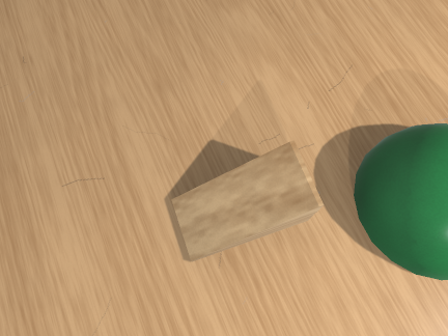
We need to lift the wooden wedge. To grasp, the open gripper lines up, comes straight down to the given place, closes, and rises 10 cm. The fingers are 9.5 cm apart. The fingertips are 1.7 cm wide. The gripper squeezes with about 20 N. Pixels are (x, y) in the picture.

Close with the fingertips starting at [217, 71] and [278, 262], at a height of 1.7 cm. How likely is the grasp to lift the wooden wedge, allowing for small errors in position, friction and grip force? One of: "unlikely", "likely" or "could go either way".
likely
